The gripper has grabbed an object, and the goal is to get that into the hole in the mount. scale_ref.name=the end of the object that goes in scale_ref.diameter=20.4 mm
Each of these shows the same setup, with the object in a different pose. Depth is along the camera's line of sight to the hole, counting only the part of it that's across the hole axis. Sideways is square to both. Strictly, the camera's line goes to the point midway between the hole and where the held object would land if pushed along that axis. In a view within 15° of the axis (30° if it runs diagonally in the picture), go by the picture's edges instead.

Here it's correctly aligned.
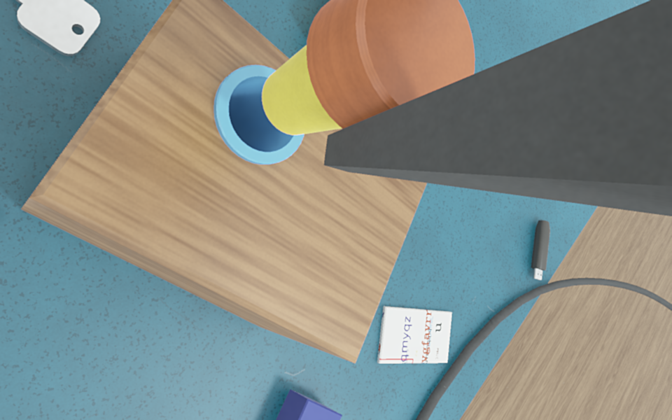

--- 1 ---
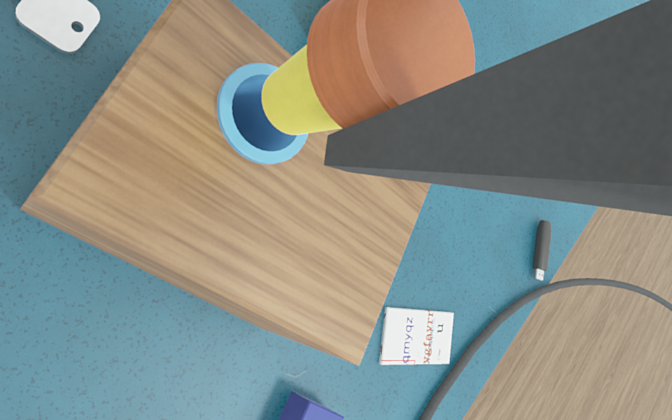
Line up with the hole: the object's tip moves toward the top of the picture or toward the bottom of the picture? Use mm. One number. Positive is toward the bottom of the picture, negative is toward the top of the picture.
+0.2
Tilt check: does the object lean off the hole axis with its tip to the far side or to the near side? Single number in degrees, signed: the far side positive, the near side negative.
0
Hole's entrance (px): (268, 113)
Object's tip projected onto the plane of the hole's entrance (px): (268, 112)

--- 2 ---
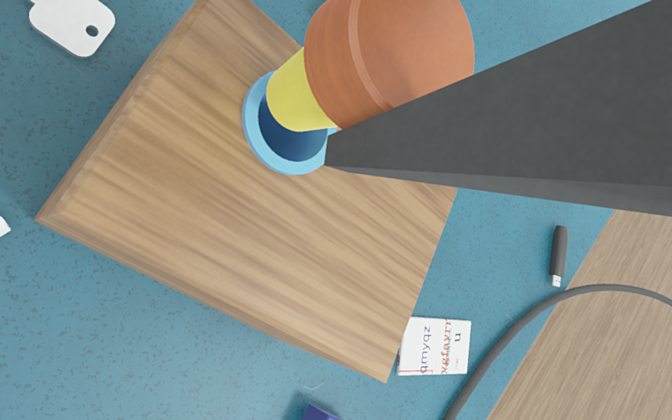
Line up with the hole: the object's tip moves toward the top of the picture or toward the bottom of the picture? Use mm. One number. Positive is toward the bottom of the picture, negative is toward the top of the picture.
+5.2
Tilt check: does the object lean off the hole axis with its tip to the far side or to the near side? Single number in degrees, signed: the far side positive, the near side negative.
+3
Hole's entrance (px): (294, 121)
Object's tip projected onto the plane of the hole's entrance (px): (288, 101)

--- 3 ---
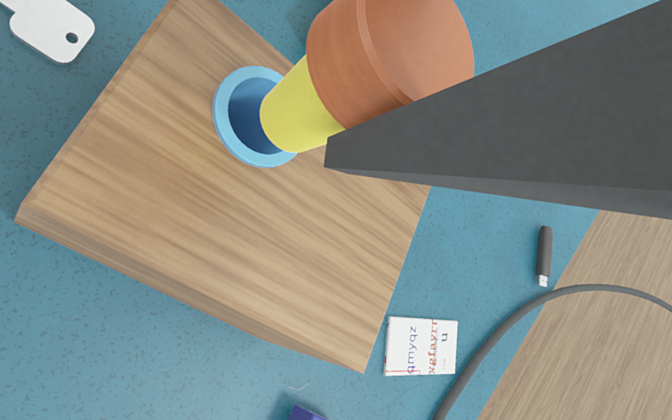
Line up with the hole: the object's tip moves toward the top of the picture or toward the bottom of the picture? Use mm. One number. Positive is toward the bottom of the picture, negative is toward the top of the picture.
-3.9
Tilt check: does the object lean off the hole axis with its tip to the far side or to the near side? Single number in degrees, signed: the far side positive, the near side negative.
-3
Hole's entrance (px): (264, 115)
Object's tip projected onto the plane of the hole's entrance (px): (267, 130)

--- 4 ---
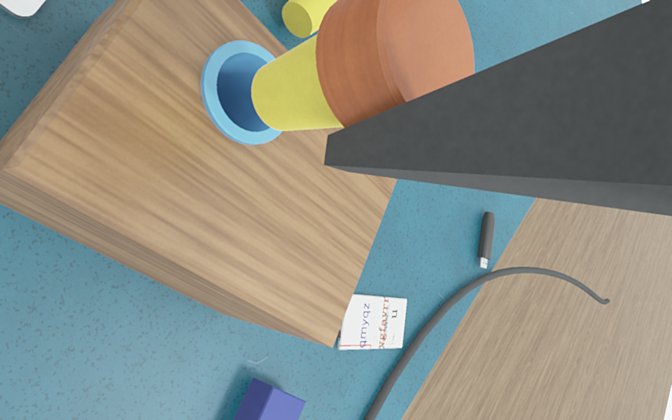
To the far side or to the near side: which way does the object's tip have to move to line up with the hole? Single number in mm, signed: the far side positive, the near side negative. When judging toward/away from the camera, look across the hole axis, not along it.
+2.1
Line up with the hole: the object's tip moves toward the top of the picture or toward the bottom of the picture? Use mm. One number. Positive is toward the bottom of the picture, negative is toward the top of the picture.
-3.2
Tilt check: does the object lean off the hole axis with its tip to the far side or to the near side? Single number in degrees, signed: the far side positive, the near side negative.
0
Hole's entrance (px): (251, 92)
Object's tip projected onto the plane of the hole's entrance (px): (250, 106)

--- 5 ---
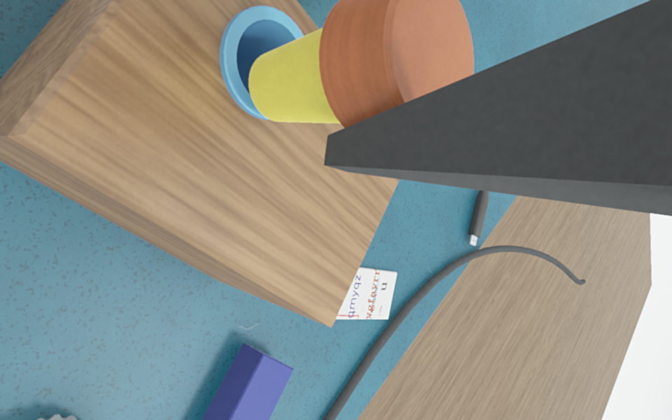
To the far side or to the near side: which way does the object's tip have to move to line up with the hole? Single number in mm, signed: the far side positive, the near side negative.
+2.8
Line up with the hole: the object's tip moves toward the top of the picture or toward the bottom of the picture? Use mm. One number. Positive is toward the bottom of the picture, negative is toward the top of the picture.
-5.7
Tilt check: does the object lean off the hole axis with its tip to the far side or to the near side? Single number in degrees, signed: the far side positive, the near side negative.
-1
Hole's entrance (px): (272, 64)
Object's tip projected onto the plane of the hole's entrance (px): (267, 88)
